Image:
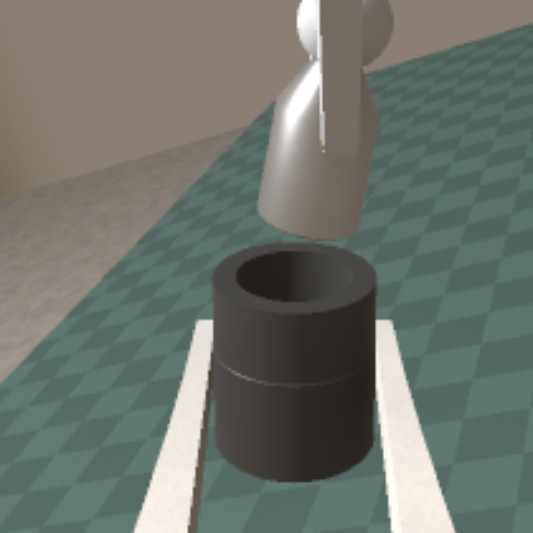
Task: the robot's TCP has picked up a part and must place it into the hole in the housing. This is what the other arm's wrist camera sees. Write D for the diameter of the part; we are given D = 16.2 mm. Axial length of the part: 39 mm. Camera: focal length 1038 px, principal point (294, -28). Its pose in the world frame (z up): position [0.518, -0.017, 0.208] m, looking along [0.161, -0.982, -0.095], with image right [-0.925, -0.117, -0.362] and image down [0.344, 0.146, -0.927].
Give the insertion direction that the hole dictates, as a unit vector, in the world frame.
[0.36, 0.00, -0.93]
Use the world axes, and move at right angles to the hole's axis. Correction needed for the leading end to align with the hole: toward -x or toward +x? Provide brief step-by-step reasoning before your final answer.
Move to the right ≈ -2.1 mm, along [-0.93, -0.11, -0.36]
Move further from the camera ≈ 2.5 mm, along [0.10, -0.99, 0.04]
x: -2.1 × -0.93 + 2.5 × 0.1 = 2.2 mm
So: +x
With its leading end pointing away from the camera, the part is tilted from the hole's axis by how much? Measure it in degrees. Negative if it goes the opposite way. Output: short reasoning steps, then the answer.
Leading end at (307, 218)
10 mm back along its center line: (319, 158)
If it were straight, that would be at (307, 156)
The difference has a component of 0.7 px nearer to the camera
At about 2.09 px/mm, that's 0.7 / 2.09 = 0.3 mm
Its rear end leans asin(0.3 / 10) = 2° that way, so its leading end points further from the camera
So: 2
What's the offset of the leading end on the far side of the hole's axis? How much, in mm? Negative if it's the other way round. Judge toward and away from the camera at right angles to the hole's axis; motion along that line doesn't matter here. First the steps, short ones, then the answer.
Leading end at (307, 218), hole at (294, 274)
Gap along the axis ≈ 10.5 mm
Pushed straight in, it lands at (307, 282)
Its miss has a component of 7.0 px nearer to the camera
Scale that way ≈ 2.76 px/mm
Offset = 7.0 / 2.76 = 2.5 mm
So: -2.5
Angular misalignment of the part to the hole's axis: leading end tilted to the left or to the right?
Left
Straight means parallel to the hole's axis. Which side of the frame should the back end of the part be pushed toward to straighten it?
Left
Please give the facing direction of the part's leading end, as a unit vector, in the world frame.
[0.52, -0.01, -0.85]
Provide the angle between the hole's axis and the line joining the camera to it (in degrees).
65°
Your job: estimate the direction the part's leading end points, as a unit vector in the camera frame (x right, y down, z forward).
[-0.17, 0.97, 0.18]
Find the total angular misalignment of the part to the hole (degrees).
10°
